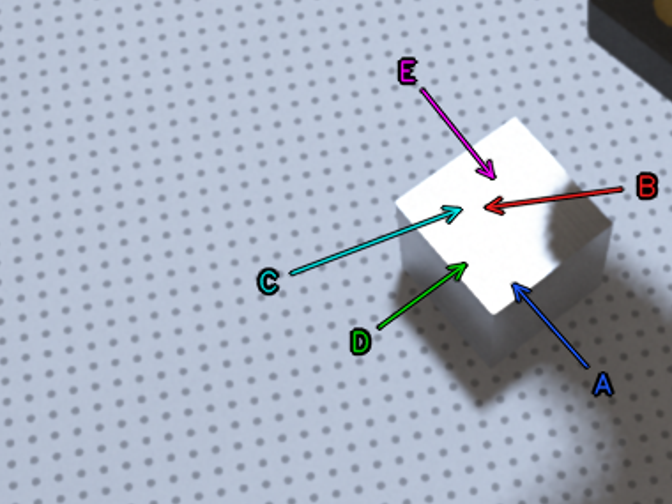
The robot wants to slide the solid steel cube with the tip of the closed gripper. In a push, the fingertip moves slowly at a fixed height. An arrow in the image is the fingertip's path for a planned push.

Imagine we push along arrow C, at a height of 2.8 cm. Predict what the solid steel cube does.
It slides, and turns clockwise by about 25° (seen from above).
